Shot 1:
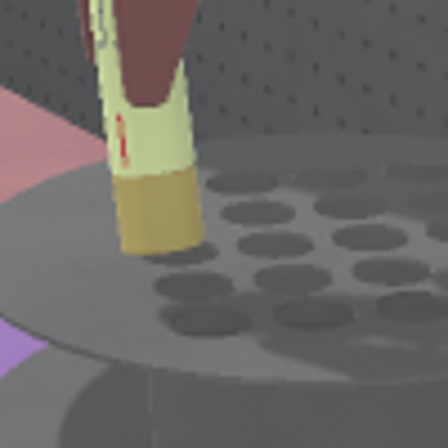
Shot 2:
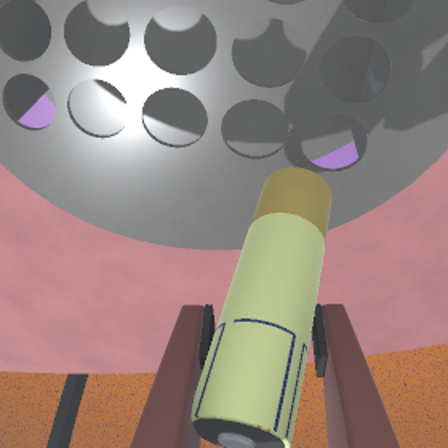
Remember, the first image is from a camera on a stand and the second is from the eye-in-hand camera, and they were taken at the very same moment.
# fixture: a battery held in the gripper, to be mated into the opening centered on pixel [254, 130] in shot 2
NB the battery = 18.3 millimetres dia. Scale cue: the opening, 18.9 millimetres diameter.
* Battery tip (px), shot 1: (163, 246)
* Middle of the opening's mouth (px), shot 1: (194, 285)
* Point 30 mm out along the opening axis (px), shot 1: (191, 158)
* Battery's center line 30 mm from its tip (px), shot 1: (146, 110)
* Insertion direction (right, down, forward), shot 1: [0.02, 0.94, 0.34]
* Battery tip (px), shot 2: (297, 194)
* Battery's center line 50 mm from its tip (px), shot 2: (255, 365)
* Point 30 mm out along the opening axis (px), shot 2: (247, 196)
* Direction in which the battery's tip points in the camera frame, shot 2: [0.19, -0.68, 0.71]
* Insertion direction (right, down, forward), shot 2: [0.02, -0.66, 0.75]
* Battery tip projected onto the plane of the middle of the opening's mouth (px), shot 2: (295, 163)
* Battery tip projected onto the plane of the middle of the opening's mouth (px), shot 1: (165, 309)
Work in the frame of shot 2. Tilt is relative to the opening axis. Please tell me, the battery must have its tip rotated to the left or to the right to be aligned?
To the left.
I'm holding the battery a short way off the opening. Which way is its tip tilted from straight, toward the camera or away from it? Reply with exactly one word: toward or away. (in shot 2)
toward
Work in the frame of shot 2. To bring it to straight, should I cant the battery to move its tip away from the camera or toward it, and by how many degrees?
Tip away from the camera, 3°
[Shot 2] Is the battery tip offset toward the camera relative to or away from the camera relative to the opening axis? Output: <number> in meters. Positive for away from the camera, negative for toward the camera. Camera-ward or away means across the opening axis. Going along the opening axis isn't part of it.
+0.011
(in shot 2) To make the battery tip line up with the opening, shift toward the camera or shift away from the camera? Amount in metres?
Toward, 0.011 m
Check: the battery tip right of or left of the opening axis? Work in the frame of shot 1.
Left
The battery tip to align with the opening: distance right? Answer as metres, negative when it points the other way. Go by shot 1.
+0.007
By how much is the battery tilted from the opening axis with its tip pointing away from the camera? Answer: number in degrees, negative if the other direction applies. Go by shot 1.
-9
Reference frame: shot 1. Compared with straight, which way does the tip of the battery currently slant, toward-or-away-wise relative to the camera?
Toward the camera
